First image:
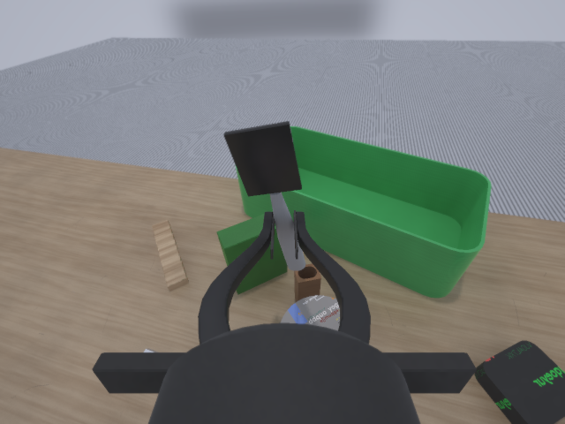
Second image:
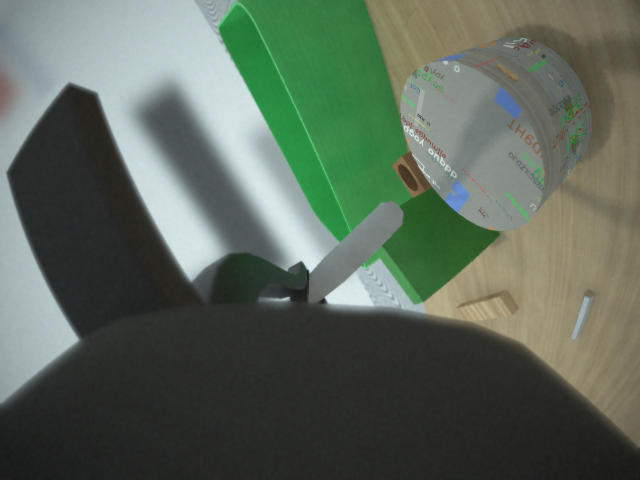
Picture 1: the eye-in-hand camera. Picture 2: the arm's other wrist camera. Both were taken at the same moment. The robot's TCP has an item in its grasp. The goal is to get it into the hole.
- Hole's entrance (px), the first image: [307, 272]
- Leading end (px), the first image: [297, 267]
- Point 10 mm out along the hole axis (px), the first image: [307, 265]
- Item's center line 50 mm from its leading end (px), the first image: [285, 225]
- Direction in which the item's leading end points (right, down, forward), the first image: [0.19, 0.69, 0.70]
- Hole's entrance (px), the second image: [407, 177]
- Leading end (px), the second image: [397, 208]
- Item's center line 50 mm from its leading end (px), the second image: [316, 286]
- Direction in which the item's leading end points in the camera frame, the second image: [0.73, -0.68, 0.12]
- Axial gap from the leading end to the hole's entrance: 15.2 mm
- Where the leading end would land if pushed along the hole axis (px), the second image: [421, 191]
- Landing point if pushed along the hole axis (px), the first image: [297, 278]

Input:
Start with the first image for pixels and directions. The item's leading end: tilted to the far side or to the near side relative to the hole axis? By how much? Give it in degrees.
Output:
Far side, 4°

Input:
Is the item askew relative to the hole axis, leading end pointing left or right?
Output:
Right

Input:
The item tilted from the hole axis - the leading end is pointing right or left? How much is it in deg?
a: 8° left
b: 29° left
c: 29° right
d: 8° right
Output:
d

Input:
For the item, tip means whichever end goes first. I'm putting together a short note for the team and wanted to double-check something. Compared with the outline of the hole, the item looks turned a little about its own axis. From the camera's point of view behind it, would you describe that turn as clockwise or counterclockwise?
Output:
Clockwise

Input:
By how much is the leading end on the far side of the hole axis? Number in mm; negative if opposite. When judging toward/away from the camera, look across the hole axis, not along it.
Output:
-5.9

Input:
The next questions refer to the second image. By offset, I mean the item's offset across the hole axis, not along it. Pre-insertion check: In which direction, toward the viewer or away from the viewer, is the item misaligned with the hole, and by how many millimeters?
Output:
Toward the viewer, 3.7 mm
